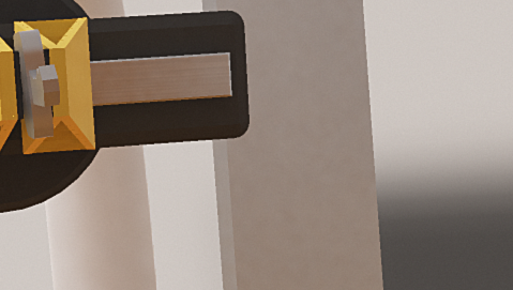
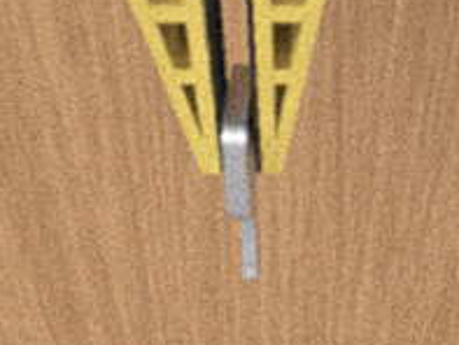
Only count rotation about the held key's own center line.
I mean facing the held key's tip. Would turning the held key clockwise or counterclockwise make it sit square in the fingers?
clockwise

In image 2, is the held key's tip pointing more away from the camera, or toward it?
away
